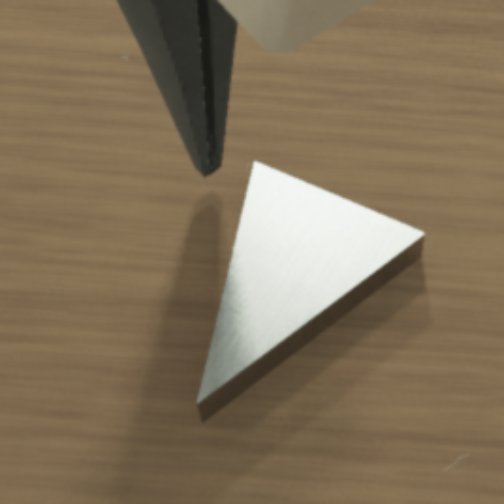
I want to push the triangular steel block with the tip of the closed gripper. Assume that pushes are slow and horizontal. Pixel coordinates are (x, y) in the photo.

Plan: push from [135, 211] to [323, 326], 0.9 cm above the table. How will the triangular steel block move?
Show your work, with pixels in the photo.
In the photo, it goes mostly right.
The center of mass is at [296, 271].
The push's line passes below the center of mass.
Pushing right, below the center of mass, turns it counterclockwise.
Answer: It slides, and turns counterclockwise by about 40° (seen from above).
